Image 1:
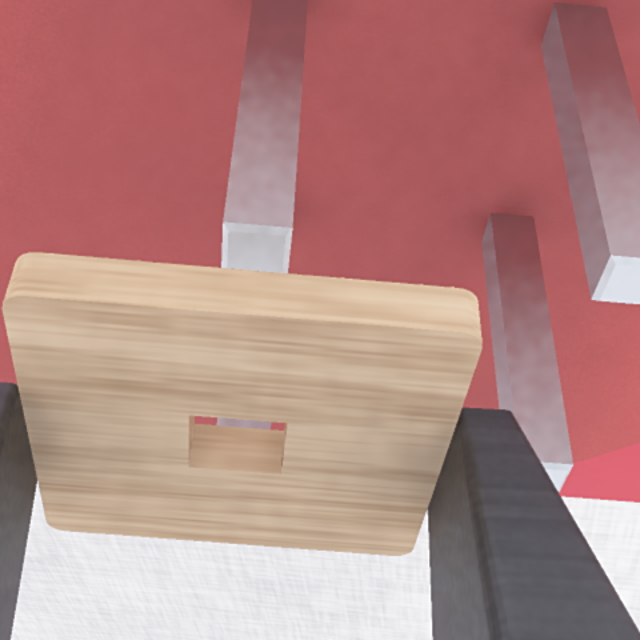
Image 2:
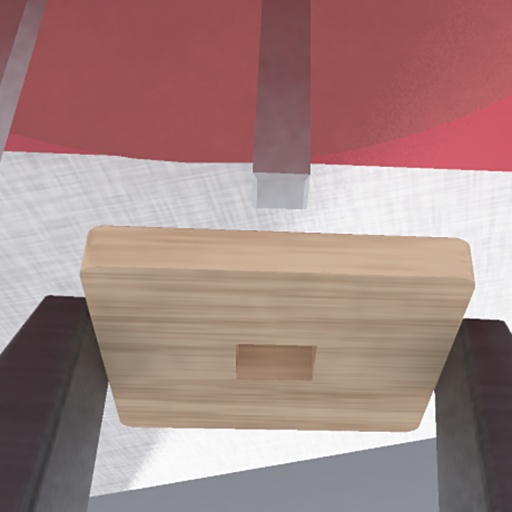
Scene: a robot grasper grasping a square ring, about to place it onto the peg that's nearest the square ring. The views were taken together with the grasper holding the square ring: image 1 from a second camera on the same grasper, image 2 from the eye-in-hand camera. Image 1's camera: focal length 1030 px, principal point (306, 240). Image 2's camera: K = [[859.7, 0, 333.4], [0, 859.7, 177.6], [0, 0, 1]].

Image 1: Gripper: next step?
It's lined up and straight, so guide it straight on.
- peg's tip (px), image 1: (255, 252)
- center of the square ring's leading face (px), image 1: (240, 401)
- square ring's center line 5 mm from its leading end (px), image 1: (236, 443)
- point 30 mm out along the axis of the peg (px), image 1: (233, 480)
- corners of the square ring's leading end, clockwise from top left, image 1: (13, 247), (482, 287), (409, 515), (57, 488)
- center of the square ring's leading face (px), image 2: (276, 324)
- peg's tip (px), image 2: (280, 194)
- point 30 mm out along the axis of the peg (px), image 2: (274, 394)
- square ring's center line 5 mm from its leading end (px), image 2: (275, 361)
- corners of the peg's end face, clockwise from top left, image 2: (257, 179), (305, 181), (302, 209), (256, 207)
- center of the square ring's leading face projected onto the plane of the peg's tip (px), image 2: (280, 194)
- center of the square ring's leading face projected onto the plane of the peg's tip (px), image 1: (255, 254)
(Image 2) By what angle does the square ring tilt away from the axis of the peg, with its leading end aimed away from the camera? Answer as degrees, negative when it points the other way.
0.0
